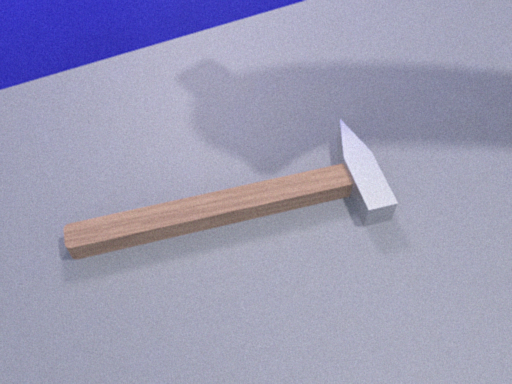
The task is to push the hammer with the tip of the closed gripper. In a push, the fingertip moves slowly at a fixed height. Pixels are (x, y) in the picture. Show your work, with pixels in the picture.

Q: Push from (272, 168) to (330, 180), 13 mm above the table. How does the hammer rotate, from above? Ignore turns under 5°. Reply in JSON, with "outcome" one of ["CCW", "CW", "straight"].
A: Center of mass: (342, 182)
The line of the push goes through the center of mass.
The fingertip meets that side 60° from head-on, so it slides along it, and the force ends up right of the center of mass.
That turns it counterclockwise.
Answer: {"outcome": "CCW"}
